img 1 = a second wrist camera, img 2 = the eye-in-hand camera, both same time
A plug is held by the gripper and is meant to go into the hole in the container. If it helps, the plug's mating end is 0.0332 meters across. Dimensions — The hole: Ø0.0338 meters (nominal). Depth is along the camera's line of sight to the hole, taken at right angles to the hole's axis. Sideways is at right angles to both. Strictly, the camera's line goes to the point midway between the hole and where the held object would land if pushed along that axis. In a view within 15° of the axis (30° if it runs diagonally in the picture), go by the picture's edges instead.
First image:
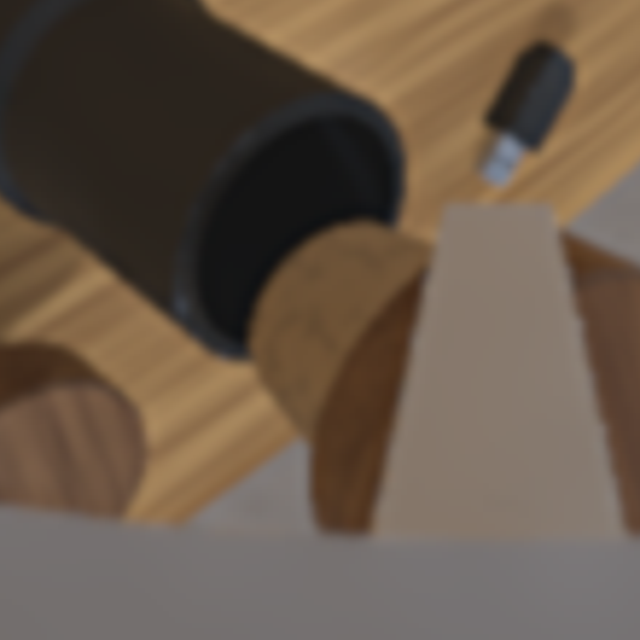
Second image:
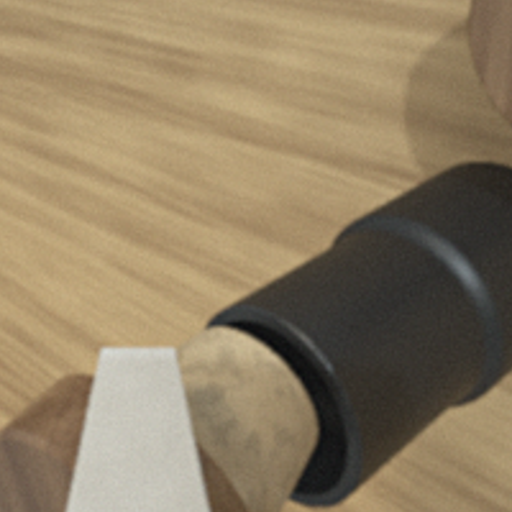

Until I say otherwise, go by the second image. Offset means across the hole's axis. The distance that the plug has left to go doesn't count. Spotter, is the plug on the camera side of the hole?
Yes
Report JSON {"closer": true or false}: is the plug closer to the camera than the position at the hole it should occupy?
{"closer": true}
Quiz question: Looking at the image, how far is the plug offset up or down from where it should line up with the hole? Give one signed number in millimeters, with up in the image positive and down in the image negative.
+3.9 mm
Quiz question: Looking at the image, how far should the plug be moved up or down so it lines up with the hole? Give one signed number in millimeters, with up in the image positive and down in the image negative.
-3.9 mm
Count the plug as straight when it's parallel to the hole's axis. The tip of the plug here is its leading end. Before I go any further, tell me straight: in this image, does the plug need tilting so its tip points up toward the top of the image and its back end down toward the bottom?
No
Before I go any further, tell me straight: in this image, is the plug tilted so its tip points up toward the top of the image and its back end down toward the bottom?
Yes
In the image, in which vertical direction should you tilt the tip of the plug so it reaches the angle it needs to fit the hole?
Down
